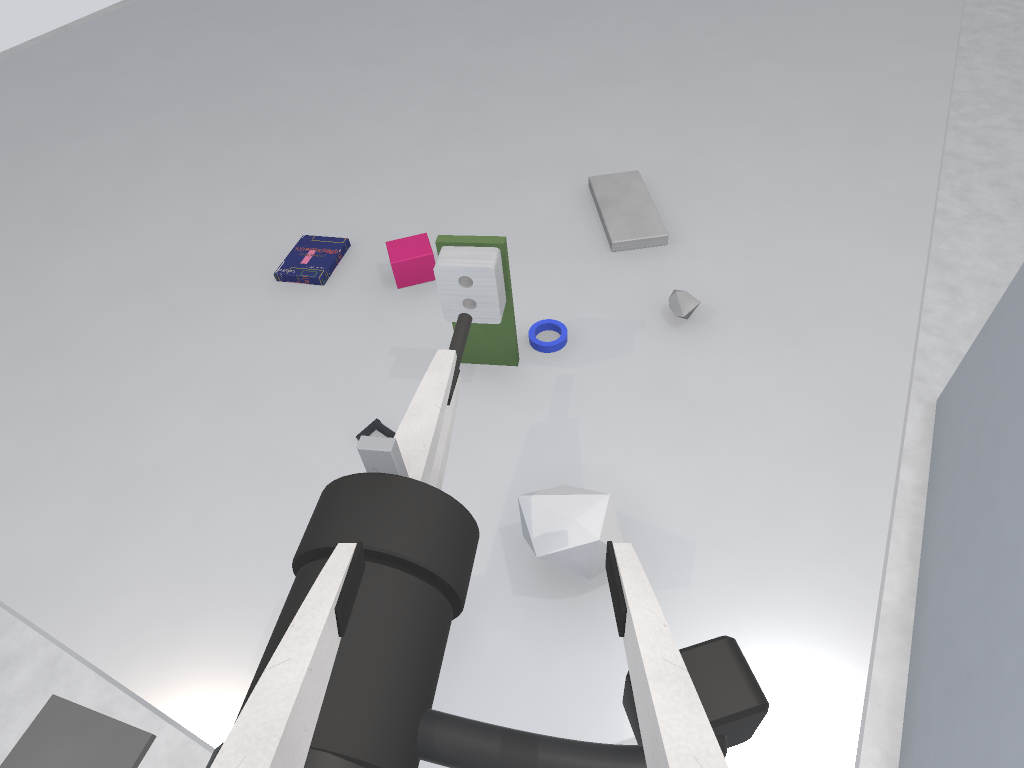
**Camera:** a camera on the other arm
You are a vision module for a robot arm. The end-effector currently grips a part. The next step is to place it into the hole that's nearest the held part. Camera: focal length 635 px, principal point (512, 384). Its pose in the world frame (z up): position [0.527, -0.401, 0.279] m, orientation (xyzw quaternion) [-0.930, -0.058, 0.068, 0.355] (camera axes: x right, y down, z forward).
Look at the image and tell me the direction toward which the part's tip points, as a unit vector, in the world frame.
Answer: [0.00, 1.00, 0.05]
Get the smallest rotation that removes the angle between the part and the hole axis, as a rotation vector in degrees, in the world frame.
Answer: [-3, 0, 0]
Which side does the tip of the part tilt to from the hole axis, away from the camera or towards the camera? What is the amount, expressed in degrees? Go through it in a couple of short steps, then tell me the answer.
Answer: Tip at (465, 318)
20 mm back along its center line: (457, 346)
If it were straight, that would be at (457, 345)
The difference has a component of 1.2 px away from the camera
At about 1.38 px/mm, that's 1.2 / 1.38 = 0.9 mm
Its tail end leans asin(0.9 / 20) = 3° that way, so its tip points towards the camera
Answer: towards, 3 deg
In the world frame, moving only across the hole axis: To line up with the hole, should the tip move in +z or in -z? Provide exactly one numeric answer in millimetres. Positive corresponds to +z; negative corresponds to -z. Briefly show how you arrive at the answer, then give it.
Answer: Move right ≈ 0.0 mm, along [0.94, 0.00, -0.35]
Move away from the camera ≈ 0.0 mm, along [-0.35, 0.00, -0.94]
z: 0.0 × -0.35 + 0.0 × -0.94 = 0.0 mm
Answer: 0.0
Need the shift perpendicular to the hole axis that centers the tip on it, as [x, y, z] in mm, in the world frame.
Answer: [0.0, 0.0, 0.0]
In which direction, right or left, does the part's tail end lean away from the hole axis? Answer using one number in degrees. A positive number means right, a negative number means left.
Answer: 1
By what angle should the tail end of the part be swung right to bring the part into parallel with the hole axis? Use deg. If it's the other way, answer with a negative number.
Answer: -1
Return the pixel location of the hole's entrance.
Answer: (469, 304)
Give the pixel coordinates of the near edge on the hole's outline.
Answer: (471, 298)
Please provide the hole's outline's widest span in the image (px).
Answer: 15 px
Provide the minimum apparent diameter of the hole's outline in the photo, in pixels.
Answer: 11 px
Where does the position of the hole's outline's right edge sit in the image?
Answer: (476, 306)
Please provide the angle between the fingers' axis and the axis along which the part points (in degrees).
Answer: 4 deg
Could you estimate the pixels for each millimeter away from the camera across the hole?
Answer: 1.4
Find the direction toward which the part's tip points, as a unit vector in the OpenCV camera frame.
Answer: [0.15, -0.77, 0.62]
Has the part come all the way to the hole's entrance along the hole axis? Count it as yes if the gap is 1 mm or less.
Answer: no
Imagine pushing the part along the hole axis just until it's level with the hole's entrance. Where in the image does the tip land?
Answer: (469, 304)
